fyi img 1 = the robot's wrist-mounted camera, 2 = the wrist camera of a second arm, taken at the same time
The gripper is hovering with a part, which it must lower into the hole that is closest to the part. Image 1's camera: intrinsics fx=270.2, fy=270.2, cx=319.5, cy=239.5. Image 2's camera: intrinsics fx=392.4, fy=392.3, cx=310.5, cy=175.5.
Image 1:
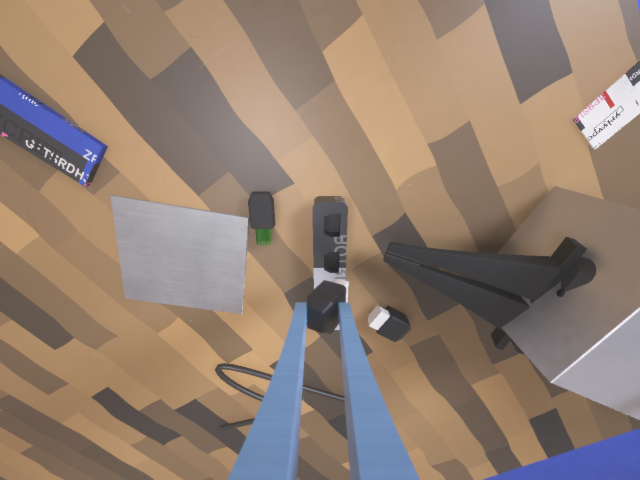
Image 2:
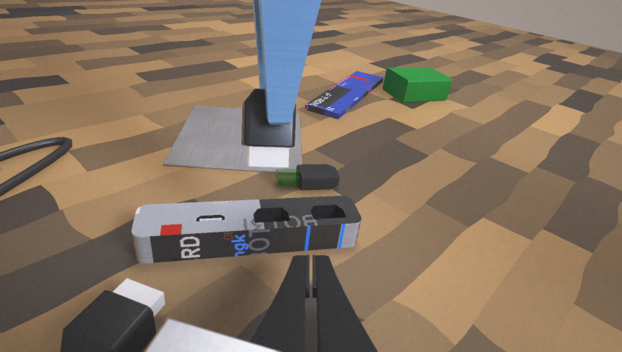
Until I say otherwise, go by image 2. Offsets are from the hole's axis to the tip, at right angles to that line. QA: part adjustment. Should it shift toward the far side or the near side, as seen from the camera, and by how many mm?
Far side, 5.1 mm

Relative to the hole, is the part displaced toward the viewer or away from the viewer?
Toward the viewer

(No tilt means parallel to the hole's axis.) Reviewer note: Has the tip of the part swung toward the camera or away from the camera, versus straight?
The tip has swung 28° toward the camera.

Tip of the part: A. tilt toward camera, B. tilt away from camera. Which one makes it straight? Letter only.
B

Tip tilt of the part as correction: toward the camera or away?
As correction, the tip should be tilted 28° away from the camera.

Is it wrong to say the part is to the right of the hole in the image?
Yes

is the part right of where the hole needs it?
no

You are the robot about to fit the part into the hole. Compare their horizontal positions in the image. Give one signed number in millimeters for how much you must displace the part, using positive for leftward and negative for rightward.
-3.5 mm
